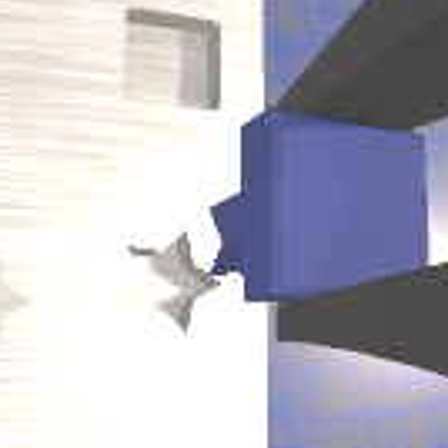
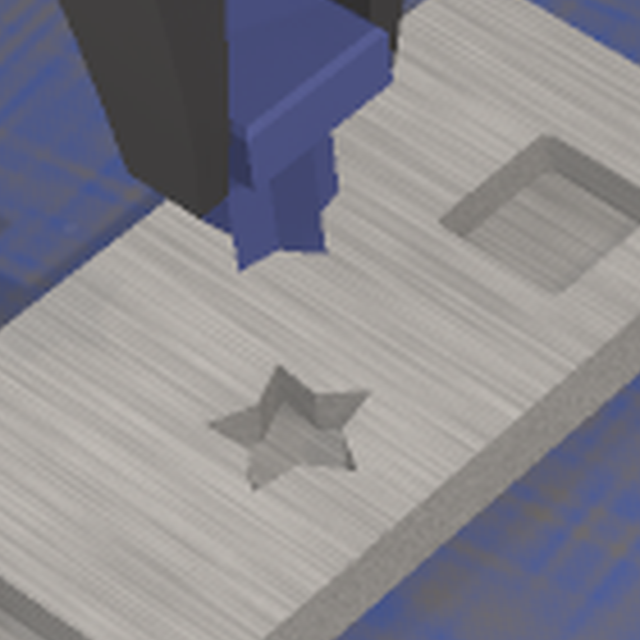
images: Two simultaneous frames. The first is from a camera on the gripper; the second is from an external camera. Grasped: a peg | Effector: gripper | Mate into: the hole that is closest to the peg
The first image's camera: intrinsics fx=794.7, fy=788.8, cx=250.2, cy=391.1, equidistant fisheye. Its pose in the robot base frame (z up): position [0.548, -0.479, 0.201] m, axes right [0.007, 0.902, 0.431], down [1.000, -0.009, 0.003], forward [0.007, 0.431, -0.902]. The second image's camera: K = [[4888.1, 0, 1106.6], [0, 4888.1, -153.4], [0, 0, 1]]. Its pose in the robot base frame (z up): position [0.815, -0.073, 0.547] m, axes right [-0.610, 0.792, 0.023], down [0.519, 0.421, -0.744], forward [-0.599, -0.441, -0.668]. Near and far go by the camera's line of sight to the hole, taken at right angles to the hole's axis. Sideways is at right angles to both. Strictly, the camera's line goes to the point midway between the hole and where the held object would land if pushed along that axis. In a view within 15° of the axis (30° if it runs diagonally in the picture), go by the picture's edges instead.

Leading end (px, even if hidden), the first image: (249, 245)
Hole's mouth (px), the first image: (170, 280)
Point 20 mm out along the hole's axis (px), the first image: (206, 267)
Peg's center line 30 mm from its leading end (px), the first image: (341, 211)
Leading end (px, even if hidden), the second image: (273, 225)
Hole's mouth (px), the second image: (292, 428)
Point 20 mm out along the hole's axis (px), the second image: (279, 328)
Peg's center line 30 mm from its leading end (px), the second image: (249, 61)
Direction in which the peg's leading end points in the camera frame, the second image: [-0.01, 0.74, 0.67]
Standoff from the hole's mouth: 38.9 mm
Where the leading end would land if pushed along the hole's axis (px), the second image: (299, 423)
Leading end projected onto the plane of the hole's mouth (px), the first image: (171, 275)
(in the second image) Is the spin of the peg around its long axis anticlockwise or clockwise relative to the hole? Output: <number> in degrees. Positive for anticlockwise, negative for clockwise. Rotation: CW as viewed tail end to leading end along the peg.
0
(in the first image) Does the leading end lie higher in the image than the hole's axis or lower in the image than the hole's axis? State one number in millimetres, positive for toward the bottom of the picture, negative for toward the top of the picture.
-1.1
